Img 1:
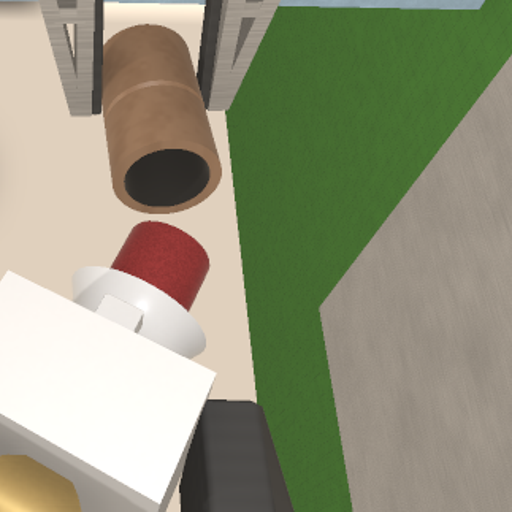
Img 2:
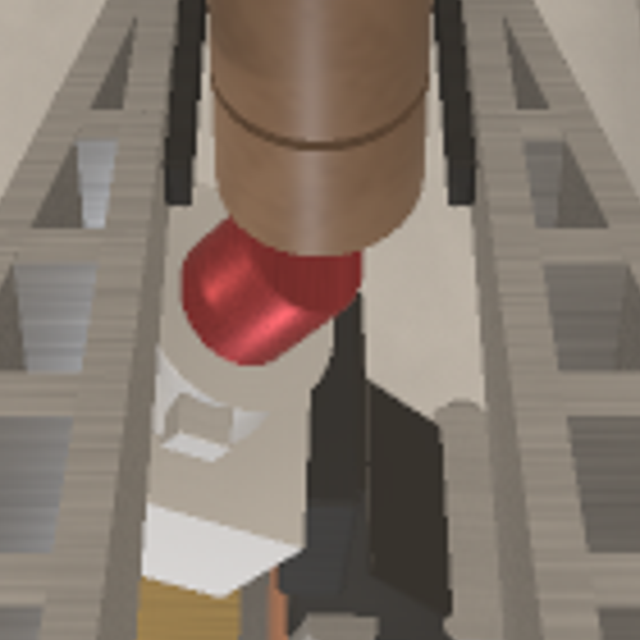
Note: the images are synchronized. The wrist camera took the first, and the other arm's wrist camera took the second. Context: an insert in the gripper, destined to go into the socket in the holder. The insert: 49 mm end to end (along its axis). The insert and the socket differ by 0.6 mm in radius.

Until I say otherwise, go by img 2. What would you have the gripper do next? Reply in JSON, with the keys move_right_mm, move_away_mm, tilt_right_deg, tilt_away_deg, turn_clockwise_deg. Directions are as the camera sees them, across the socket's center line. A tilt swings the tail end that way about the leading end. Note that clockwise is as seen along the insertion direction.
{"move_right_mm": 1.1, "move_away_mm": -1.5, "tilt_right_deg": 32, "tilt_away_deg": -9, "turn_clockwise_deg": 0}
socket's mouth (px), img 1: (167, 179)
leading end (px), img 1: (171, 247)
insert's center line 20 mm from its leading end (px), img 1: (111, 361)
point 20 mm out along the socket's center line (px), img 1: (188, 283)
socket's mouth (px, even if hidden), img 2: (319, 168)
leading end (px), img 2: (307, 244)
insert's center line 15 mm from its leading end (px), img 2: (223, 310)
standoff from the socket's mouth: 12 mm
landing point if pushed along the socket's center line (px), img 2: (306, 154)
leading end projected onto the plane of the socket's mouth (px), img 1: (159, 185)
